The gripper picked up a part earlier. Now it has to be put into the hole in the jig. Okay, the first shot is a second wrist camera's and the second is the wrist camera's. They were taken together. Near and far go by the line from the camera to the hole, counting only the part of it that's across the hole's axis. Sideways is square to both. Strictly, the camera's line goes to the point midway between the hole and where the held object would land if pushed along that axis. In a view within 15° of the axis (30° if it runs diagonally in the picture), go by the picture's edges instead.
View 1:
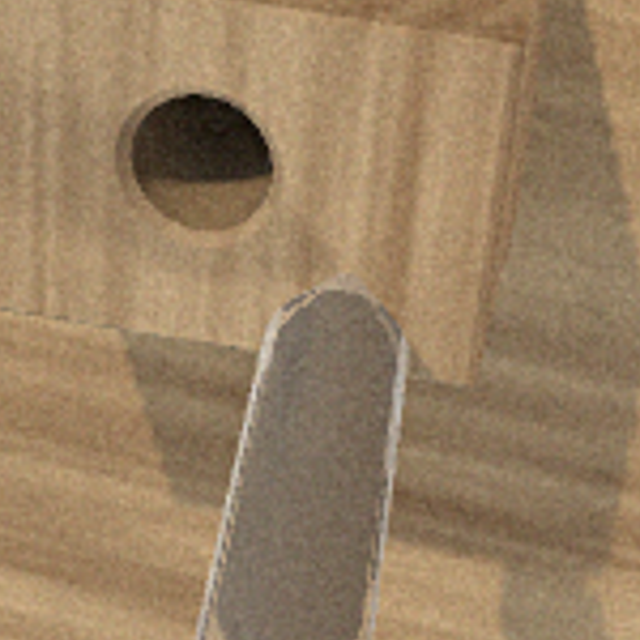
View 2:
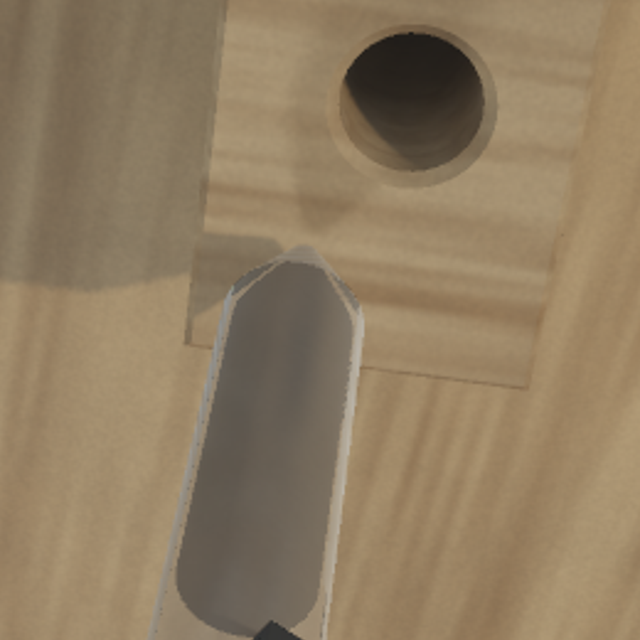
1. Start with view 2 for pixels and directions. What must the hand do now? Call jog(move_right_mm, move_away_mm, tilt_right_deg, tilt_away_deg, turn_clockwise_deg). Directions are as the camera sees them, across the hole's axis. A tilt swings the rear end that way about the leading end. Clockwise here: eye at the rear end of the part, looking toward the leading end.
jog(10.6, -15.2, 3, -4, 0)
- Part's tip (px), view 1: (346, 287)
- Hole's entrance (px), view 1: (198, 169)
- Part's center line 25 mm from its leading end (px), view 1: (322, 423)
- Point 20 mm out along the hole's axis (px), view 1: (150, 255)
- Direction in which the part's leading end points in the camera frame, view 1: [0.06, -0.62, 0.78]
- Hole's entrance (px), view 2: (411, 108)
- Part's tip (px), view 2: (304, 259)
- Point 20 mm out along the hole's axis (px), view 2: (414, 189)
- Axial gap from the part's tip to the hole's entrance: 3.3 mm
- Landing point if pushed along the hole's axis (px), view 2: (305, 245)
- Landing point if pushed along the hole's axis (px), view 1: (352, 273)

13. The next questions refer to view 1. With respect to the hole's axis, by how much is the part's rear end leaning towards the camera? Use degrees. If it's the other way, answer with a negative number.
-1
